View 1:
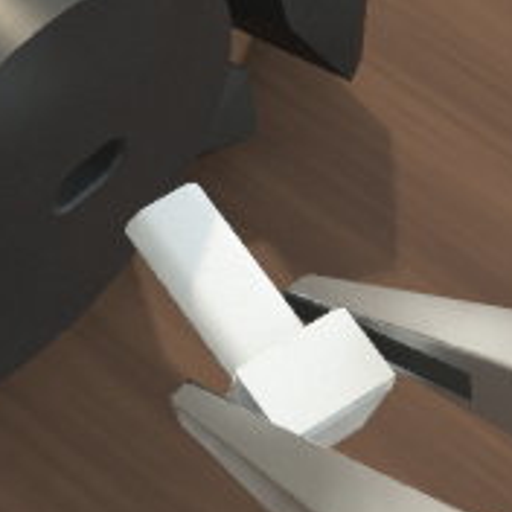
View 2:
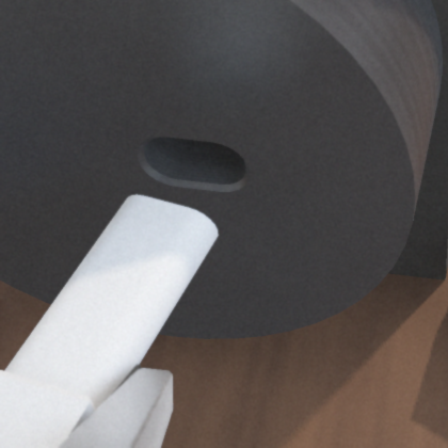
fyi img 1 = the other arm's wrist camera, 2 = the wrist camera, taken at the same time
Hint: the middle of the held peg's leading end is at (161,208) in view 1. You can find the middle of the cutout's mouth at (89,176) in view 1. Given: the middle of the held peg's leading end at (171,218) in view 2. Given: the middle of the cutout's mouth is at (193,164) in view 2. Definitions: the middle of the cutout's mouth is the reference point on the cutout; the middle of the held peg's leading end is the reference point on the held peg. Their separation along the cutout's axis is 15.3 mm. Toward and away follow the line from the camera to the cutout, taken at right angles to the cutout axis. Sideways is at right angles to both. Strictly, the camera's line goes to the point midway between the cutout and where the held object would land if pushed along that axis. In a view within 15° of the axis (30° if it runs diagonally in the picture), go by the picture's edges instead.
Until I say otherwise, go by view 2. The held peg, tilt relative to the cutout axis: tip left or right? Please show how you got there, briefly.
Tip at (171,218)
30 mm back along its center line: (57,392)
If it were straight, that would be at (96,391)
The difference has a component of 36.0 px left
At about 8.19 px/mm, that's 36.0 / 8.19 = 4.4 mm
Its rear end leans asin(4.4 / 30) = 8° that way, so its tip points right
Answer: Right

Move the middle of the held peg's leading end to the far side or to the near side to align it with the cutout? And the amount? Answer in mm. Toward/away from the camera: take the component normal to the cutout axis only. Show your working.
View 2: tip at (171,218), cutout at (193,164)
View 1: tip at (161,208), cutout at (89,176)
Let g be the gap along the axis, d the offset away from view 2's camera, and s the offset to the right in view 2
s ≈ 0.2 mm
In view 2 it looks 8.5 mm out along the axis: 0.75 g + 0.66 d = 8.5
In view 1 it looks -3.7 mm across the axis (down is positive): 0.77 d - 0.63 s = -3.7
Solving: g = 15.4 mm, d = -4.6 mm
Answer: Far side, 4.6 mm

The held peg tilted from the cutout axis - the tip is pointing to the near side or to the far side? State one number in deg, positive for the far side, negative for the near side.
-9
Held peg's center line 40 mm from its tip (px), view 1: (299,395)
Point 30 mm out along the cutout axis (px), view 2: (128,313)
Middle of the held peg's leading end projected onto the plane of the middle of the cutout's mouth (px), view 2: (202,148)
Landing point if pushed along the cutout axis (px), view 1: (98,154)

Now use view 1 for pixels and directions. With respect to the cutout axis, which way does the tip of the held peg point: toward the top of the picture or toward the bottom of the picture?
Up
